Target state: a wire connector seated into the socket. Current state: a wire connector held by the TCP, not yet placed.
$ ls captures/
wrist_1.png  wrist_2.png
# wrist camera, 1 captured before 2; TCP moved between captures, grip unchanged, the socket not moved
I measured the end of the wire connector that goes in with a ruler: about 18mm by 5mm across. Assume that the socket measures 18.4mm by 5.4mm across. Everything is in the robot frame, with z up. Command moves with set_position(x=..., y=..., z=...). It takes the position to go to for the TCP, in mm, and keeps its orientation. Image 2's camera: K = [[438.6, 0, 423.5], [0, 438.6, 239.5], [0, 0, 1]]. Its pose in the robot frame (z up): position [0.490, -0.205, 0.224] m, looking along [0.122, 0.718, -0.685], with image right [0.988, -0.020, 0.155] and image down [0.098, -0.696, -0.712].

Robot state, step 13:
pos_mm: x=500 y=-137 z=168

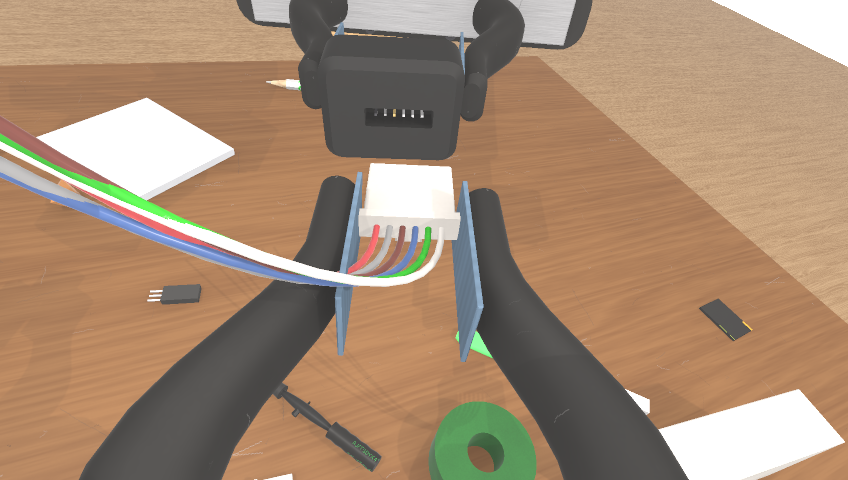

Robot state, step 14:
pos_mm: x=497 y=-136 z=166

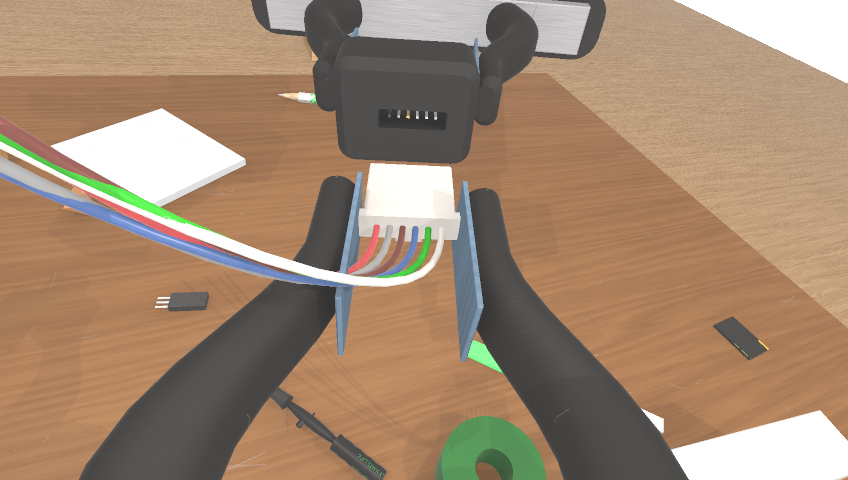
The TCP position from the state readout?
x=497 y=-136 z=166

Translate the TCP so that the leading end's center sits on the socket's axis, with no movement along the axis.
set_position(x=497, y=-136, z=166)
